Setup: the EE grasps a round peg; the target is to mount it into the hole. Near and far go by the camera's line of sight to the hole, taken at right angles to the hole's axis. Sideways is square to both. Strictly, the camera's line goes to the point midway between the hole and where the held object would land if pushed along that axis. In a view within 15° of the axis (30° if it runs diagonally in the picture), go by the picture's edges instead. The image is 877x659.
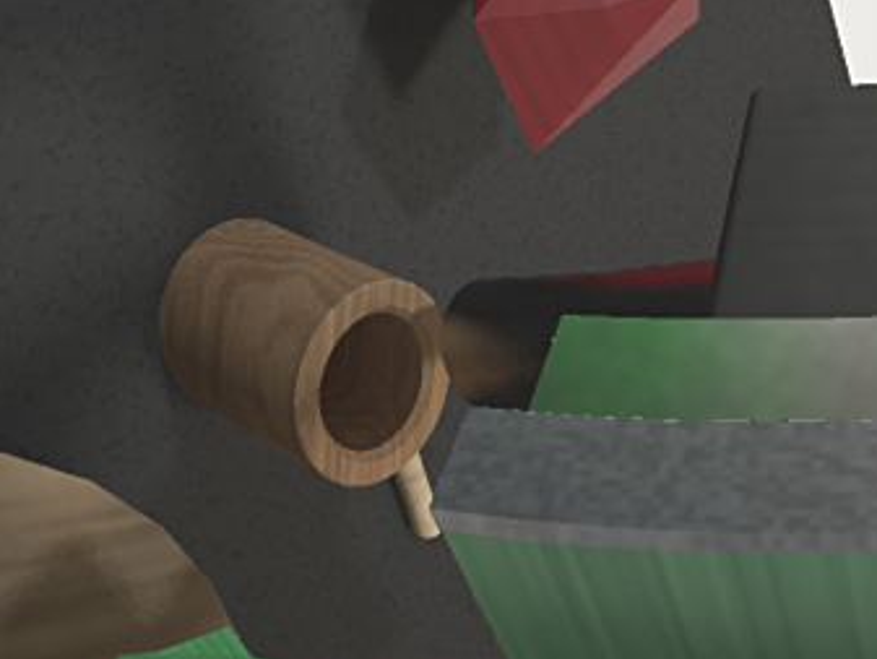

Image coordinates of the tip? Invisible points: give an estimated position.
(496, 346)

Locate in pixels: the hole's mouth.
(379, 385)

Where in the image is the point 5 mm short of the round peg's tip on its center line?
(523, 346)

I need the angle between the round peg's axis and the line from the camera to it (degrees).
41°

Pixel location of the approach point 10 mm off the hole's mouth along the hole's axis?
(440, 413)

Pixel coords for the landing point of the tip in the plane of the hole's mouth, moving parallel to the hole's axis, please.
(425, 318)

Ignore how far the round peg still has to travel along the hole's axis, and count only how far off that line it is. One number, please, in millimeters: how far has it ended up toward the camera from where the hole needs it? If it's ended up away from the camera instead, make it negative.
-4 mm

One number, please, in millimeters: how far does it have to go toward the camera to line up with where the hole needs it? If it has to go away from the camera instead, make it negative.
+4 mm

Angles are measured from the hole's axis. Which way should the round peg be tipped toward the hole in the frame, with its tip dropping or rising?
rising

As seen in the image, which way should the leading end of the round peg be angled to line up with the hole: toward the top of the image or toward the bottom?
top

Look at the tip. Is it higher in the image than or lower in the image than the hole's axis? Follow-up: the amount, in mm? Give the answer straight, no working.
Higher, 11 mm

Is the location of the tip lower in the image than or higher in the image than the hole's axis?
Higher

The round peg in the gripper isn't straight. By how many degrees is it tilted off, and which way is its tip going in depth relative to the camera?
17°, tip away from the camera

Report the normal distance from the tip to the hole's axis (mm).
11 mm
